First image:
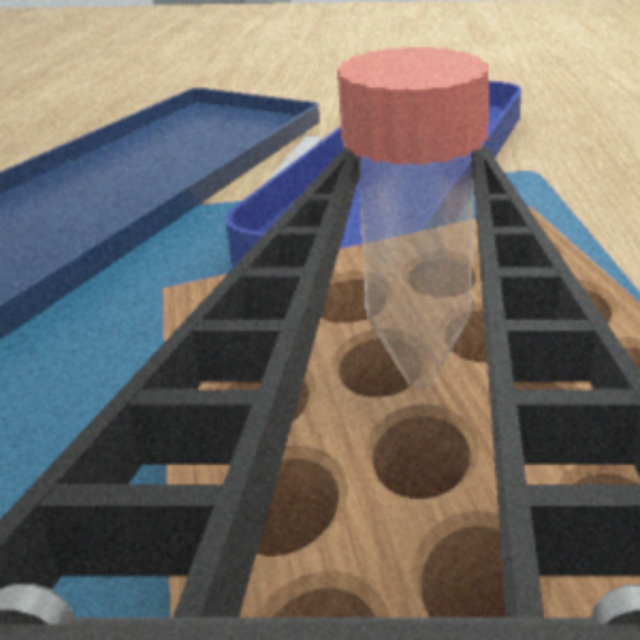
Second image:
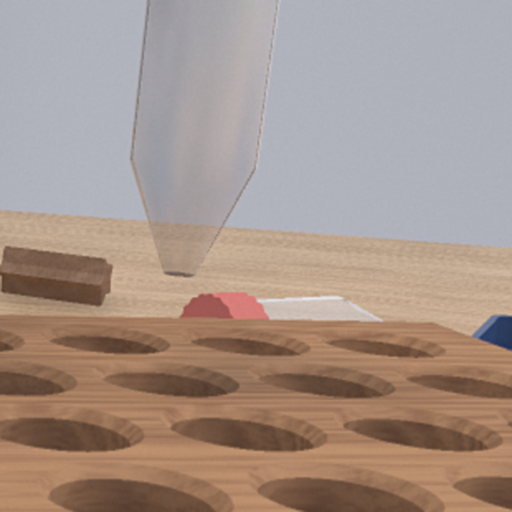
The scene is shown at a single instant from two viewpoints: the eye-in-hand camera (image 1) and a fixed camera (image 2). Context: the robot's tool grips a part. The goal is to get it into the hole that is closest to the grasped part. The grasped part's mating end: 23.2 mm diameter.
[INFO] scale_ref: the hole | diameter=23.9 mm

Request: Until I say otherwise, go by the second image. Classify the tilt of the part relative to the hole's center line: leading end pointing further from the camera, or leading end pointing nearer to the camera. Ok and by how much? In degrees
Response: nearer, 0.2 deg

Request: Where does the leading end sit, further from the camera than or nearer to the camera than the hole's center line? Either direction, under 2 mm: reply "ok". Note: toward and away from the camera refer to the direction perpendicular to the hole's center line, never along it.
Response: ok

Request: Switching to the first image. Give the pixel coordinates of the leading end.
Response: [420, 381]

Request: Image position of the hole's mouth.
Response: [421, 448]

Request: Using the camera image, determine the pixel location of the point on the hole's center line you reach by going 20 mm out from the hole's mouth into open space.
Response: [420, 383]

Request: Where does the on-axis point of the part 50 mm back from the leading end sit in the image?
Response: [416, 187]

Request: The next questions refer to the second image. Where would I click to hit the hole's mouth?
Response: [165, 377]

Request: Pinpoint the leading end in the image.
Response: [179, 274]

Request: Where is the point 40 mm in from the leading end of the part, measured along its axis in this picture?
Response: [205, 57]

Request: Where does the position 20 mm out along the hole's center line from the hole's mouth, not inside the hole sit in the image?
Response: [177, 276]

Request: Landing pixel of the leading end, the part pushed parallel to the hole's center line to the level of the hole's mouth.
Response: [166, 378]

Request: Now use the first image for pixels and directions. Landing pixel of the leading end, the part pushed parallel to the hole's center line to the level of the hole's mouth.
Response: [422, 448]
